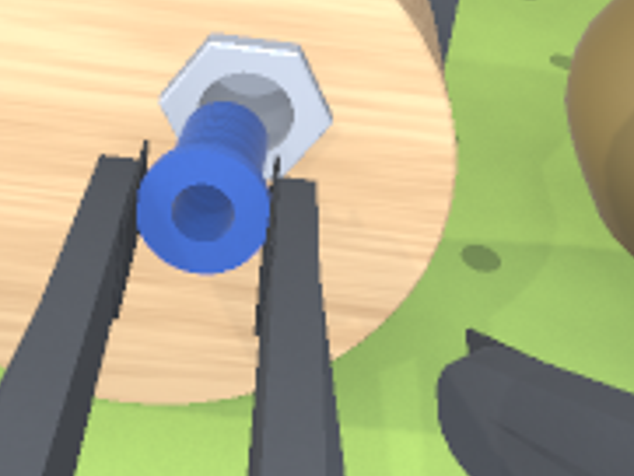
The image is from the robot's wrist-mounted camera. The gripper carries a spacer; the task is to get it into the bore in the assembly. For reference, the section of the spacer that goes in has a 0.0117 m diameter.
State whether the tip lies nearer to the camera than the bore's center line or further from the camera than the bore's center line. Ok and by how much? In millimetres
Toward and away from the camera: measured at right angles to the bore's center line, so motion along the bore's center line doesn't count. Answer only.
2.1 mm further
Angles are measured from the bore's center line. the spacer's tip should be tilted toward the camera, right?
yes
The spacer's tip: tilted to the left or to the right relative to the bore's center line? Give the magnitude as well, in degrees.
4° right
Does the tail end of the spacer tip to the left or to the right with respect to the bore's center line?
Left
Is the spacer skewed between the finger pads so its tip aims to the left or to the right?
Right
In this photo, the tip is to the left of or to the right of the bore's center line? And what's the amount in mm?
2.2 mm left
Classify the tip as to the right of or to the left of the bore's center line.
Left
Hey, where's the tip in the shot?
(224, 142)
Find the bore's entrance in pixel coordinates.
(245, 114)
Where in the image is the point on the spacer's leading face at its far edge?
(218, 182)
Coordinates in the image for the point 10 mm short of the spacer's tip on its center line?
(213, 177)
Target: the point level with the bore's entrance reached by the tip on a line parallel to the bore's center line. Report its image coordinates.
(227, 125)
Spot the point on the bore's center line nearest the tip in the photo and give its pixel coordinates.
(243, 131)
